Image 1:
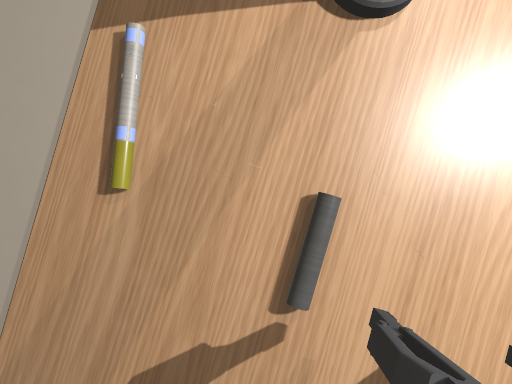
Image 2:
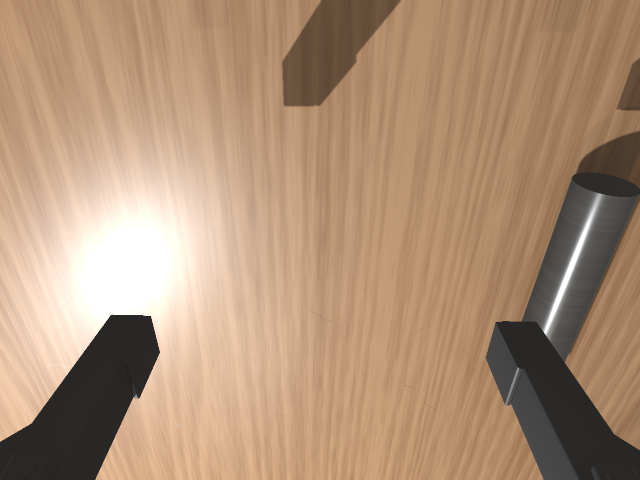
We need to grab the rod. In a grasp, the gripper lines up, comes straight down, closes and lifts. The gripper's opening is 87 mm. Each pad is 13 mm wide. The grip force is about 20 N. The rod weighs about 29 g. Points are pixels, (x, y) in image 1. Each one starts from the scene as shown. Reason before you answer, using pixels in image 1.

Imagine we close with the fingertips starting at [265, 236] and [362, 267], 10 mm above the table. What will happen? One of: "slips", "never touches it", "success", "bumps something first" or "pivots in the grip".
Way in: clear.
The fingers overlap it by 10 mm from their tips.
Width at the pads: 19 mm
Once gripped, the pads press on it about 5° from head-on.
Weight: about 29 g
Center of mass: [313, 250], 1 mm horizontally from the middle of where it's gripped
The pads can hold that.
Answer: success

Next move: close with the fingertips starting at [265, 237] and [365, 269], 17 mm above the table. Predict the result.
Way in: clear.
The fingers overlap it by 3 mm from their tips.
They meet a corner or a slope.
That's too steep for friction to hold.
Answer: It slips out of the fingers as they lift.

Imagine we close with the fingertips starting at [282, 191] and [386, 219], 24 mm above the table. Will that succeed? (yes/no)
Way in: clear.
Between the pads: nothing. They close 4 mm short of it.
Answer: no

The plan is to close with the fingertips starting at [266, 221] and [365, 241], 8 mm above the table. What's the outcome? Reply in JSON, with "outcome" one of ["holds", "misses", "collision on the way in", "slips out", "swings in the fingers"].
Way in: clear.
The fingers overlap it by 12 mm from their tips.
Width at the pads: 20 mm
Once gripped, the pads press on it head-on.
Weight: about 29 g
Center of mass: [313, 250], 16 mm horizontally from the middle of where it's gripped
The pads can hold that.
Answer: {"outcome": "holds"}

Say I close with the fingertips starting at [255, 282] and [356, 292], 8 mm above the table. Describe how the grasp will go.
Way in: clear.
The fingers overlap it by 12 mm from their tips.
Width at the pads: 21 mm
Once gripped, the pads press on it about 5° from head-on.
Weight: about 29 g
Center of mass: [313, 250], 34 mm horizontally from the middle of where it's gripped
The pads can hold that.
Answer: It's held firmly, and lifts cleanly.
